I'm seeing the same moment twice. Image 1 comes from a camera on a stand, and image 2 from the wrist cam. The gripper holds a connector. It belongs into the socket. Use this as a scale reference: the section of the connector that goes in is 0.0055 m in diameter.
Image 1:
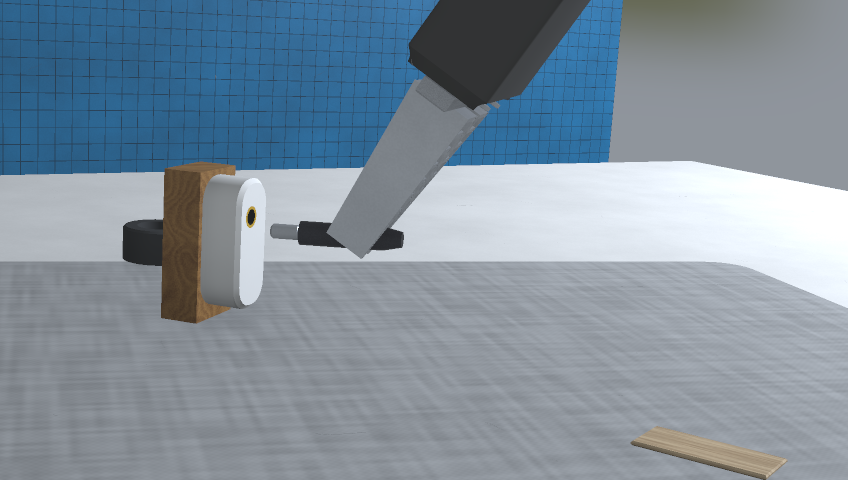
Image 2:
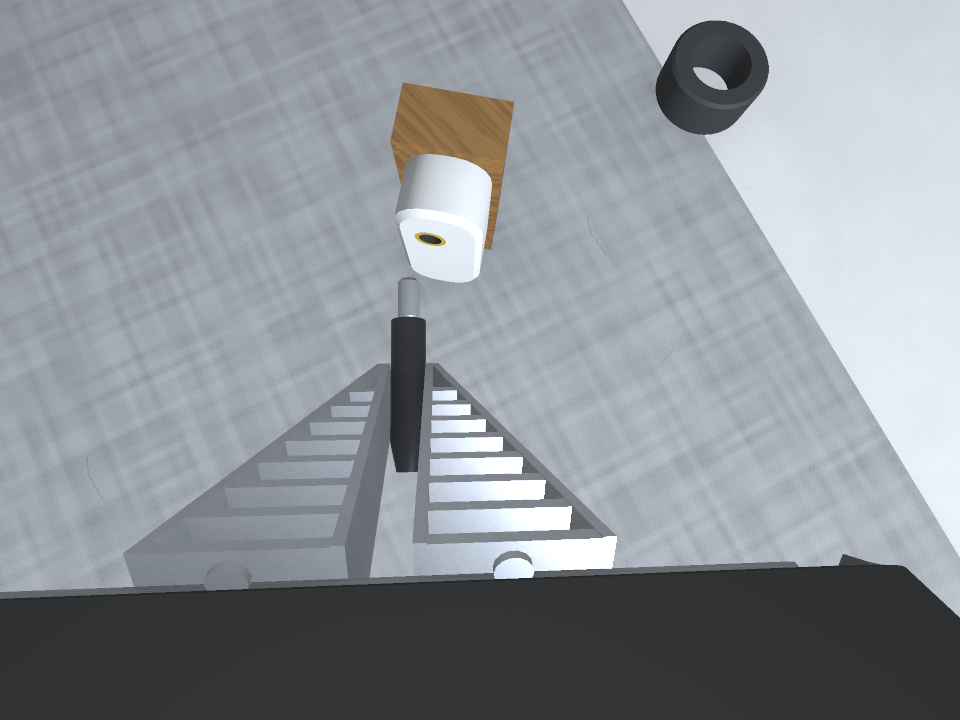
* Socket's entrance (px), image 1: x=251, y=217
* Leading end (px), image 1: x=271, y=230
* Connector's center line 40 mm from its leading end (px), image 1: x=378, y=238
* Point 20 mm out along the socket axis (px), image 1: x=299, y=223
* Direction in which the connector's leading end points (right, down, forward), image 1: [-0.99, -0.07, 0.15]
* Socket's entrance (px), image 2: x=430, y=239
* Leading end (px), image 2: x=408, y=279
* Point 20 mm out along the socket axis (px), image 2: x=415, y=314
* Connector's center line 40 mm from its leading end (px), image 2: x=408, y=435
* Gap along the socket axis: 11 mm
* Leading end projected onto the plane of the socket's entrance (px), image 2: x=416, y=241
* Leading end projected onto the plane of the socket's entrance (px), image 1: x=245, y=227

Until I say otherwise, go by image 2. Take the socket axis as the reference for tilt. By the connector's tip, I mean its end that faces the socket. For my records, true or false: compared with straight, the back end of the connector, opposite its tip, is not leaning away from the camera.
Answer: True

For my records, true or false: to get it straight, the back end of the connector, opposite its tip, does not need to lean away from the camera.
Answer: False

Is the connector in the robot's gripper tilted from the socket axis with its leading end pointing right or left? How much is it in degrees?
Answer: Left, 11°

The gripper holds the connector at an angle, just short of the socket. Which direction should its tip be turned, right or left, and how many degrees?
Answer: Right, 11 degrees

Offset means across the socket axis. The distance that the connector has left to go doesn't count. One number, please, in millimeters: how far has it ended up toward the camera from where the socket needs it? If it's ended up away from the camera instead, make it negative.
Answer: -4 mm

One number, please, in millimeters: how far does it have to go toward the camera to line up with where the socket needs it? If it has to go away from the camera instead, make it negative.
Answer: +4 mm

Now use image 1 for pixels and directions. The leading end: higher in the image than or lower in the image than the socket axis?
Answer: Lower

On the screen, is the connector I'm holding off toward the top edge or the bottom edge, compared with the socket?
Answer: bottom
